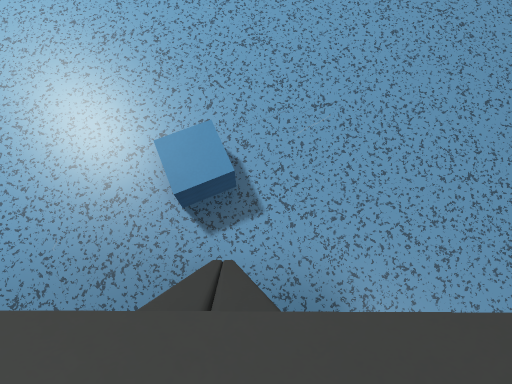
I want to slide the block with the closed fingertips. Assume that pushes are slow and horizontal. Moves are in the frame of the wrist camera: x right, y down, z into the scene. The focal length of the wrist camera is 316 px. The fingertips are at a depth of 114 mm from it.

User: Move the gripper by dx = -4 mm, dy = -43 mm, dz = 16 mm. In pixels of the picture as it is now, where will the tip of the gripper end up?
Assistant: [217, 153]

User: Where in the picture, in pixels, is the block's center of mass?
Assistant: [196, 164]

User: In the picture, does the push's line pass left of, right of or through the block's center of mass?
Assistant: Right of it

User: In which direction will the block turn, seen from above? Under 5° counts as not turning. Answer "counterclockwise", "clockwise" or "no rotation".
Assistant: counterclockwise

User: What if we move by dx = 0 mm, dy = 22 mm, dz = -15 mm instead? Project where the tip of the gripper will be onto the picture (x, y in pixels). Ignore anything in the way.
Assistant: [217, 349]

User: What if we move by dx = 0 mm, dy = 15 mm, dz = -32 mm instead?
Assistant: [210, 353]

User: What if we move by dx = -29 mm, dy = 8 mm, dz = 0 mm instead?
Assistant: [144, 290]
